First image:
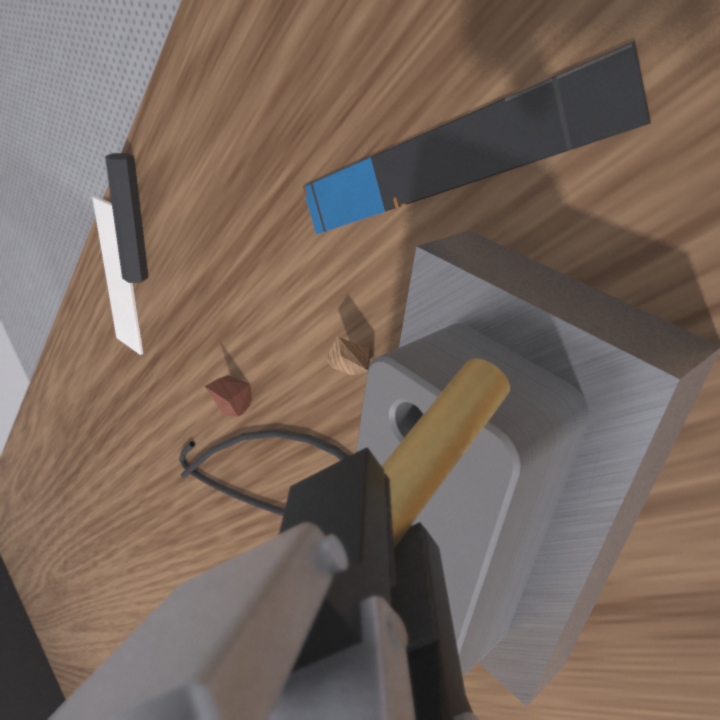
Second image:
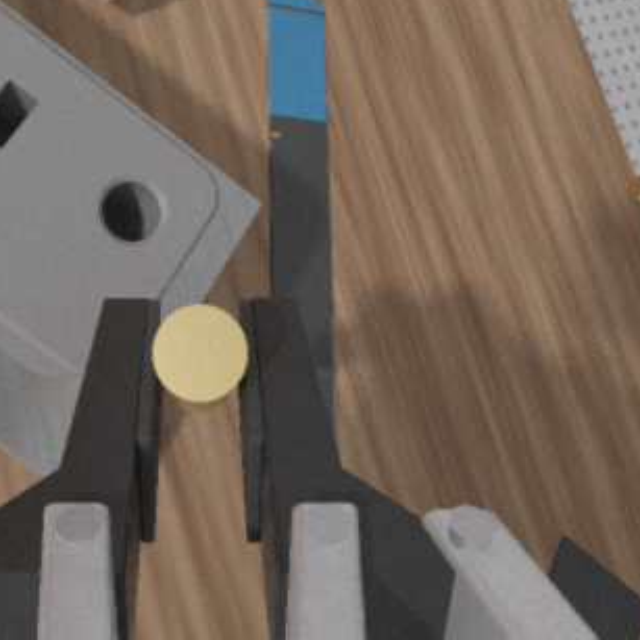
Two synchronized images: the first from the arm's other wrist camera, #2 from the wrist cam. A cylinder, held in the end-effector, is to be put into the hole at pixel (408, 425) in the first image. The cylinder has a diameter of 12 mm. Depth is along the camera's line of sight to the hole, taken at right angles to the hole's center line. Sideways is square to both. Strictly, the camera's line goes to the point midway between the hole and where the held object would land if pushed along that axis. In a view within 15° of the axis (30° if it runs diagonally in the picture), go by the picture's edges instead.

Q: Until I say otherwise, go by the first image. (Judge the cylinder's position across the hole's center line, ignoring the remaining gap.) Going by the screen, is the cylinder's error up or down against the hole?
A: The error is up on the screen.
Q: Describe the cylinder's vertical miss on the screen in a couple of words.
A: Too far up
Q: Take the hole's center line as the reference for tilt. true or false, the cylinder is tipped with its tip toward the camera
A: true
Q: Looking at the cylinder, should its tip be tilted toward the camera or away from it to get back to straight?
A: away
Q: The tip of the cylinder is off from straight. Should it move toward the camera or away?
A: away
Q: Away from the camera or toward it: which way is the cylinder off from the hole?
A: toward
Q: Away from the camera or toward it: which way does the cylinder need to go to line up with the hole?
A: away
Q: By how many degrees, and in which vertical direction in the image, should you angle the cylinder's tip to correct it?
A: 19° down
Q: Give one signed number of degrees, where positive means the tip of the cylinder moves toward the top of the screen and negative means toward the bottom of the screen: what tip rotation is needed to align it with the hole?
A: -19
